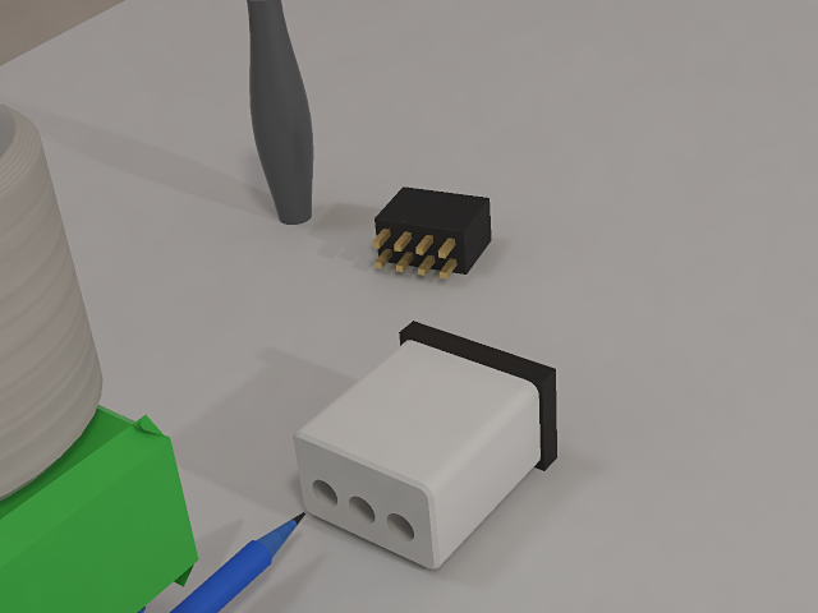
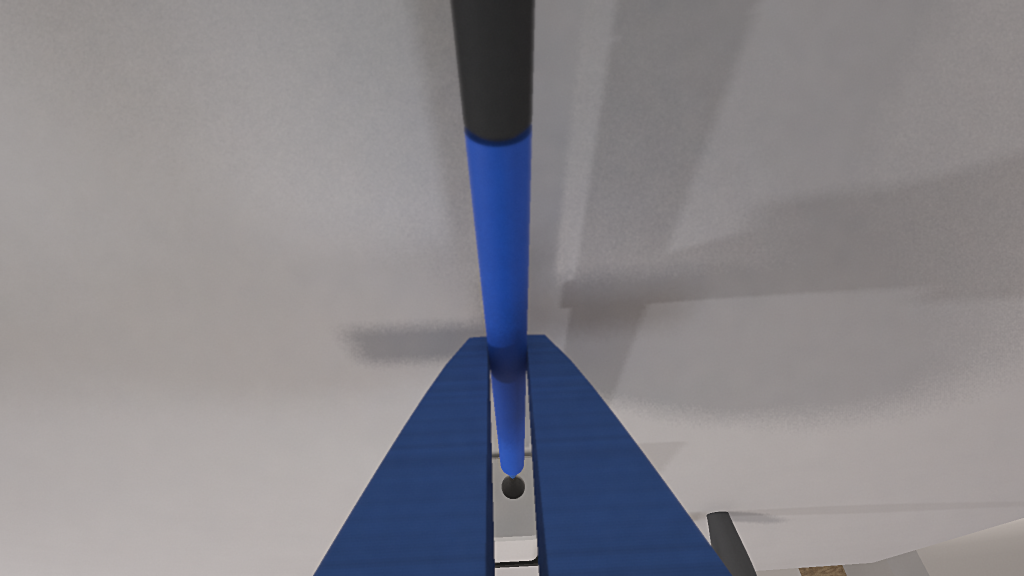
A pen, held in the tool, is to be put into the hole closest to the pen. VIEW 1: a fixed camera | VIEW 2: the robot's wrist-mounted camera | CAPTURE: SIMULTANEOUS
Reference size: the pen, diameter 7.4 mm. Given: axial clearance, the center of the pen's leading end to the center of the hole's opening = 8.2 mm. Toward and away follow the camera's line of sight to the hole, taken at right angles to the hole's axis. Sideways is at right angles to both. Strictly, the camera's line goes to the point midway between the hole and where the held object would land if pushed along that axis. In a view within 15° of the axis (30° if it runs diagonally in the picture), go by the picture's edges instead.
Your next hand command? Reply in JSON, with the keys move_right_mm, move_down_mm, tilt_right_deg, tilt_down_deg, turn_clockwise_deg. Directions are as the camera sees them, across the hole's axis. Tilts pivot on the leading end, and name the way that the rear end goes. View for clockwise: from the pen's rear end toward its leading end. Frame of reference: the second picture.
{"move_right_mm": 0.0, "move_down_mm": 0.4, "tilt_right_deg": 0, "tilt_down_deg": 0, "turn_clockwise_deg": 0}
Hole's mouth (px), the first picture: [324, 493]
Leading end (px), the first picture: [304, 513]
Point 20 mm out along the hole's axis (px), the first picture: [272, 540]
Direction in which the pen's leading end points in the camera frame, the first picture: [0.59, -0.48, 0.65]
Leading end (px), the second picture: [512, 478]
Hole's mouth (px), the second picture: [513, 486]
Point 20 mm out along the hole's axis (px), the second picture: [512, 469]
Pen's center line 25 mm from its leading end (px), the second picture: [511, 453]
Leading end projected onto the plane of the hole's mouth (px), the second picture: [513, 485]
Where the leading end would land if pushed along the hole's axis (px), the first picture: [325, 494]

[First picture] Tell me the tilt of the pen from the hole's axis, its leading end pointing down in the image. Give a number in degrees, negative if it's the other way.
0

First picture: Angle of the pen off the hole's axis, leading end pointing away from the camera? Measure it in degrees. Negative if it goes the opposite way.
0

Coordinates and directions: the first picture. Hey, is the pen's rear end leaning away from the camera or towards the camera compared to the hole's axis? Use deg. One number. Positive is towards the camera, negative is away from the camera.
0
